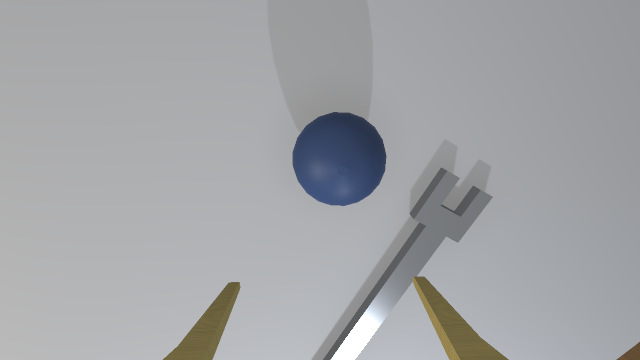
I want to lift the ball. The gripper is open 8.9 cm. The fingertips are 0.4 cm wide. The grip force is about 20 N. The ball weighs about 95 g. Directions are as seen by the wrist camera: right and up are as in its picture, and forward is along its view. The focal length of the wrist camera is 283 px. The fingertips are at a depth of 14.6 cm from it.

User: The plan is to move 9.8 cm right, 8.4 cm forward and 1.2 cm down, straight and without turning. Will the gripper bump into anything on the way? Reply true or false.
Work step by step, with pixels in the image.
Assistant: Path of the gripper's tip: (326, 281) to (445, 260)
Height above the table: 11.1 cm to 3.3 cm
Nothing is in the way.
Answer: false
